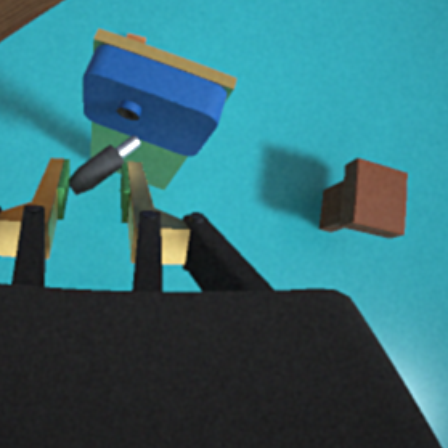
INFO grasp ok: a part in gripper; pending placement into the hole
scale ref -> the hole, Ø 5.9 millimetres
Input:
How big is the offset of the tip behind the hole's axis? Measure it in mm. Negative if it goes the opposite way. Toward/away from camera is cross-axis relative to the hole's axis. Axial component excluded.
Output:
+8.8

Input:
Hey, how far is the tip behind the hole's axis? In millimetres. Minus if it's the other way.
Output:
+8.8

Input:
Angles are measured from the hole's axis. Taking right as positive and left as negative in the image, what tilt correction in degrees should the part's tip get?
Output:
-32°

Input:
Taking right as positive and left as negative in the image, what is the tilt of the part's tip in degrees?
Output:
32°

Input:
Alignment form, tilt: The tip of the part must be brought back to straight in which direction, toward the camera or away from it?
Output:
The tip must be brought back 4° away from the camera.

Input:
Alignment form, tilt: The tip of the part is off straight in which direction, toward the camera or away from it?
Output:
The tip is off straight by 4° toward the camera.

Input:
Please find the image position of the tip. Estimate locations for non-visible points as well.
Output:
[137, 139]

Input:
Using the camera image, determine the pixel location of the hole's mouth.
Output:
[127, 114]

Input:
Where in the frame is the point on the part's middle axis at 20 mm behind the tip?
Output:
[99, 167]

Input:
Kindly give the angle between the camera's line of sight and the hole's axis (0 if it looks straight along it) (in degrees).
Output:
67

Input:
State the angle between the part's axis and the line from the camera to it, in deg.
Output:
76

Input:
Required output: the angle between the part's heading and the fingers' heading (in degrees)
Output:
67

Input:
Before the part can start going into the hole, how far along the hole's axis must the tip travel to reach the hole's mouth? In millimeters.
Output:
5.4 mm

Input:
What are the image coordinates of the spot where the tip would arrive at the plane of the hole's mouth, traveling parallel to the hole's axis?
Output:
[142, 128]

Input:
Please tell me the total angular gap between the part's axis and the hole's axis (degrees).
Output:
32
